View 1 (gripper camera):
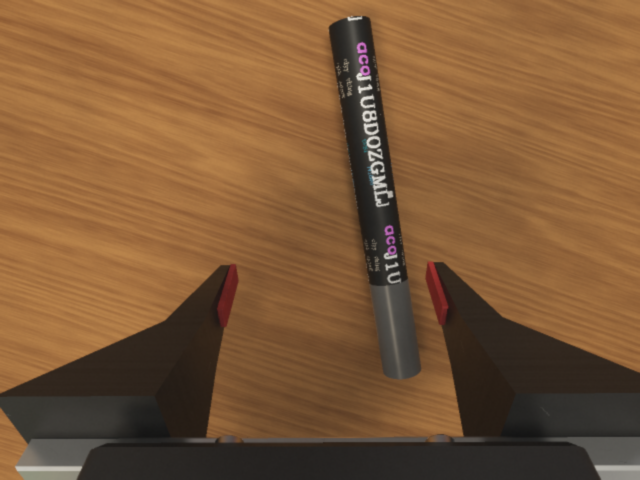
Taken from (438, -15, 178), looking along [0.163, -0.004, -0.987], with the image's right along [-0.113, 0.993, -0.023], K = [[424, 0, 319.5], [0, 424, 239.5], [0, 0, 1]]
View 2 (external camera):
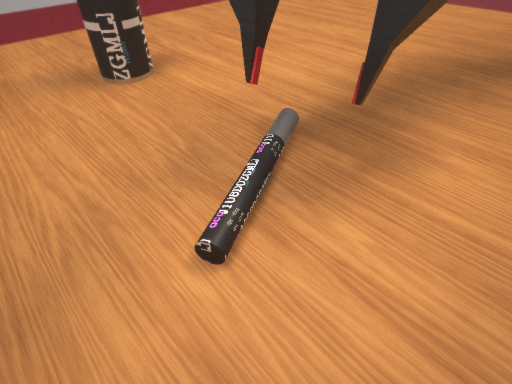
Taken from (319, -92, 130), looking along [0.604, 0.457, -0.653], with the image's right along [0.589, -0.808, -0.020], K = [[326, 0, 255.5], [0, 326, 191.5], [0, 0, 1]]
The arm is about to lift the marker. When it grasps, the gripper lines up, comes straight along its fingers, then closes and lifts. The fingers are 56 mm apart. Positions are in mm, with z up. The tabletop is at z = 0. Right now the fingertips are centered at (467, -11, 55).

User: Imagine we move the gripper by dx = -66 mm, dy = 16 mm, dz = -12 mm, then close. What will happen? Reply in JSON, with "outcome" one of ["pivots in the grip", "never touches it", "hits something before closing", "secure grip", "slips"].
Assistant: {"outcome": "never touches it"}

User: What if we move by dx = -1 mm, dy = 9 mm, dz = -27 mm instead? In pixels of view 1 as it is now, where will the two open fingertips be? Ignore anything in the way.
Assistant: (277, 253) and (433, 251)

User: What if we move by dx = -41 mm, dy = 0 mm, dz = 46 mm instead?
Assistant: (199, 108) and (523, 101)
